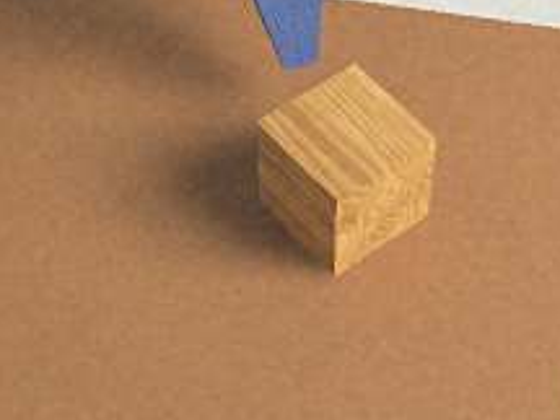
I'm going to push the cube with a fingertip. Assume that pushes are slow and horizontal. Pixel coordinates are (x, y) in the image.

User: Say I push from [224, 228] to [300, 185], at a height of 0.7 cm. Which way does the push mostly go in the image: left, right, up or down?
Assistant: right

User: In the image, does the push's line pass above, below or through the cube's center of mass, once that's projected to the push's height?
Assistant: Above it

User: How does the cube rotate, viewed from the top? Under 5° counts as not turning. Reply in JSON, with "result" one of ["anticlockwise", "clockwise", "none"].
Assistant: {"result": "clockwise"}
